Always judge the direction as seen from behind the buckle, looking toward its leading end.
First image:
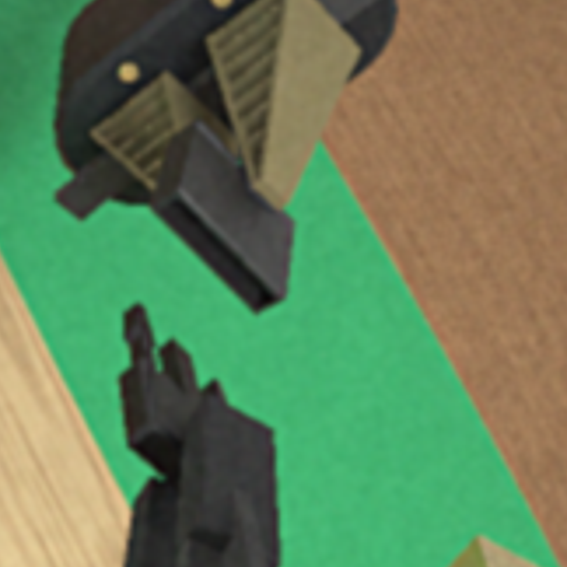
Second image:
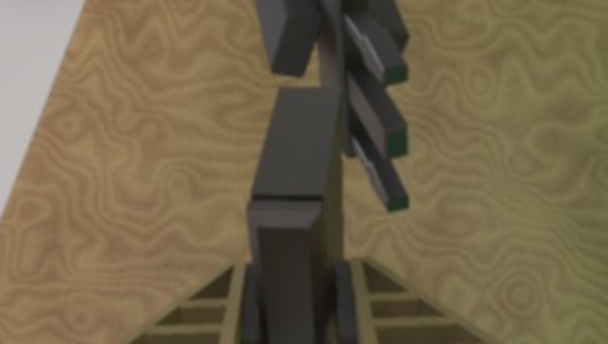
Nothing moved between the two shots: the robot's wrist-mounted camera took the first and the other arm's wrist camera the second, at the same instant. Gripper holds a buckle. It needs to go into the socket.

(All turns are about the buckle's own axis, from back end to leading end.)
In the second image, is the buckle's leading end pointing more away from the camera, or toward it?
toward
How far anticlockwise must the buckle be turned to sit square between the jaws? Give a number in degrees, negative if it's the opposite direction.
21
